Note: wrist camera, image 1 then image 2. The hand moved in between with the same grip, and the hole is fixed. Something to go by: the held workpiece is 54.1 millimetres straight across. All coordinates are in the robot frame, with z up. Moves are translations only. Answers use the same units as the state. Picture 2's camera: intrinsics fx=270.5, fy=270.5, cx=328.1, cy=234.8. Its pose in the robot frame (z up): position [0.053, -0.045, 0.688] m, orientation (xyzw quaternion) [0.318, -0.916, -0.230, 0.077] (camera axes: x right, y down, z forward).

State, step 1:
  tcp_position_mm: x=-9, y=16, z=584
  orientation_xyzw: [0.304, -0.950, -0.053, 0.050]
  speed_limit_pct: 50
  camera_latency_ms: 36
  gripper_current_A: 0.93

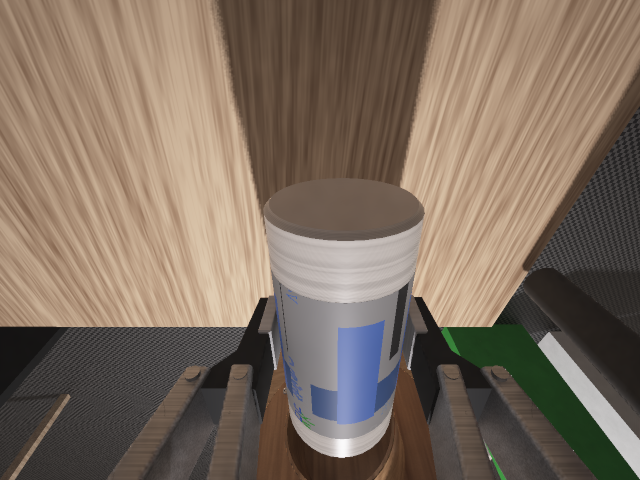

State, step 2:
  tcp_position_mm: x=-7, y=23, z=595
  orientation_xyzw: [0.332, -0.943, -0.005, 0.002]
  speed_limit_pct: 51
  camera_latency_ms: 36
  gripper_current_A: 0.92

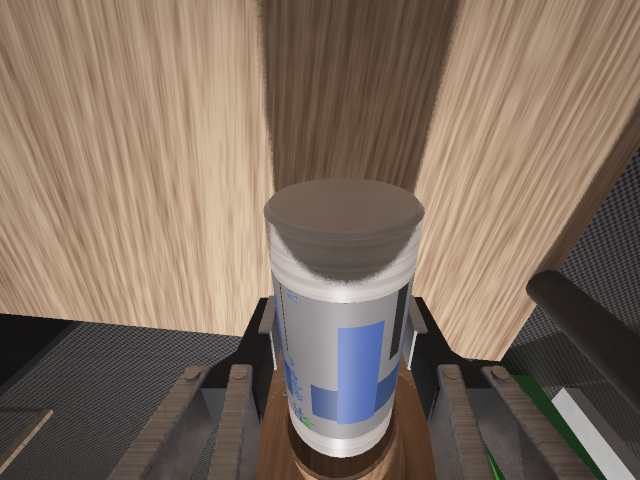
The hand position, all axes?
x=-7, y=23, z=595
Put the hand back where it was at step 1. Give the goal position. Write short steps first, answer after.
Now at x=-7, y=23, z=595
Move by x=-2, y=-7, z=-11
x: -7 - 2 = -9
y: 23 - 7 = 16
z: 595 - 11 = 584
Answer: x=-9, y=16, z=584
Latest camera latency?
36 ms
